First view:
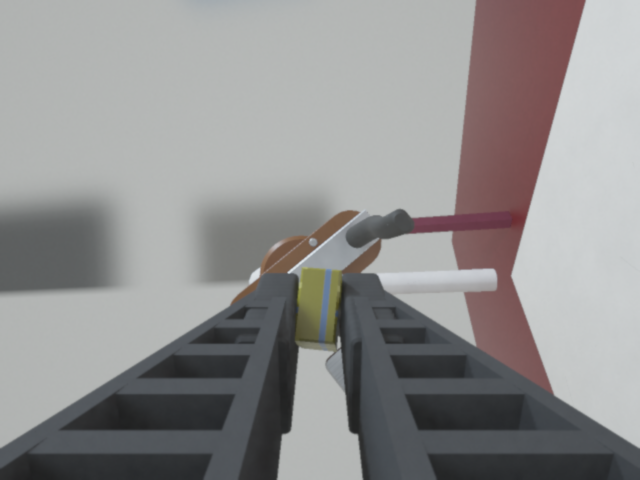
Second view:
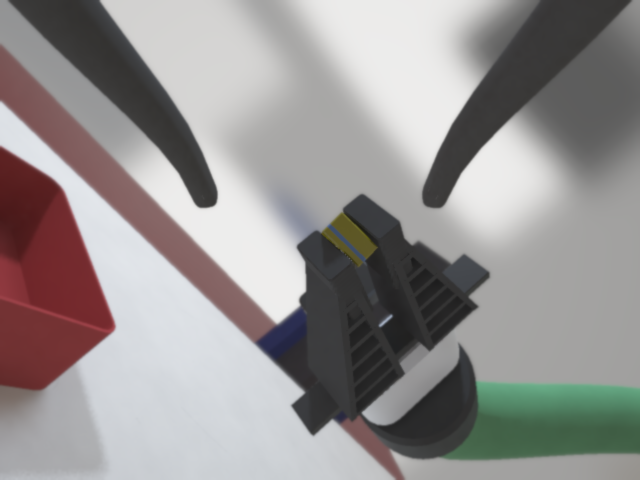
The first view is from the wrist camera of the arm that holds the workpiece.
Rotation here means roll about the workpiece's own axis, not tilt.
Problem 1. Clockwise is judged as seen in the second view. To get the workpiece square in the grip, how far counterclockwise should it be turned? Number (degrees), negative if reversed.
-6
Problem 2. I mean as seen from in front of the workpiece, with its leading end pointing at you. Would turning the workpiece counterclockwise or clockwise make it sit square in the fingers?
Clockwise
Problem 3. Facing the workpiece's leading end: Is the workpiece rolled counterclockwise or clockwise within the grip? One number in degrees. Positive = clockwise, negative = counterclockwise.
-6
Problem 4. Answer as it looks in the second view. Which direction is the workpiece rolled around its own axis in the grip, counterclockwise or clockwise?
Counterclockwise
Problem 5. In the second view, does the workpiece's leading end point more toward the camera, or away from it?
Toward
